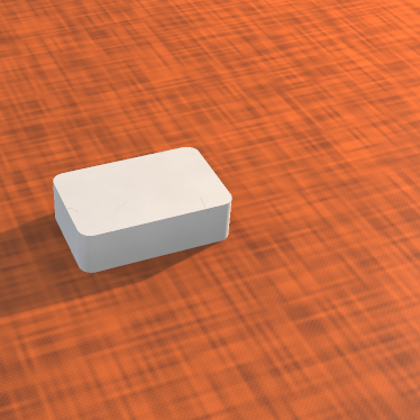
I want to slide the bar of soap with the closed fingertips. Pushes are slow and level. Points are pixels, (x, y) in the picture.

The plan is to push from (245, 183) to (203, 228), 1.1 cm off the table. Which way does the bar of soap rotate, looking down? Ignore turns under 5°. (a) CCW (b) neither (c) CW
c
